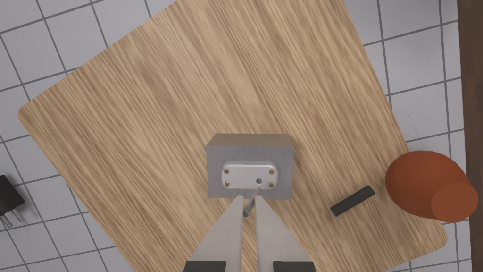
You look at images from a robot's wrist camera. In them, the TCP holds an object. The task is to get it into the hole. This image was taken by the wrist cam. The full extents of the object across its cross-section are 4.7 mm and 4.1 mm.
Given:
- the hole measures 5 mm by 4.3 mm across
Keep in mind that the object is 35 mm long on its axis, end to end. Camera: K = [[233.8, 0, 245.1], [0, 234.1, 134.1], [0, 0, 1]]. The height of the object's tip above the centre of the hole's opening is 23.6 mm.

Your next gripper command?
Tilt the object's rear end 15° to the right, pivoting on its tip. Turn it 16° clockwise, as seen from its rear end. Move the object 4.1 mm further from the camera. Then slide it straight in.
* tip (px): [259, 189]
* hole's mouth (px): [259, 181]
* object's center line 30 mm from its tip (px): [247, 210]
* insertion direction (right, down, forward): [0.05, -0.23, 0.97]
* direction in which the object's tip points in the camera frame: [0.30, -0.21, 0.93]
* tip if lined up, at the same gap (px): [259, 194]
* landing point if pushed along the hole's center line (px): [259, 177]
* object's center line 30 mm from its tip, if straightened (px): [259, 211]
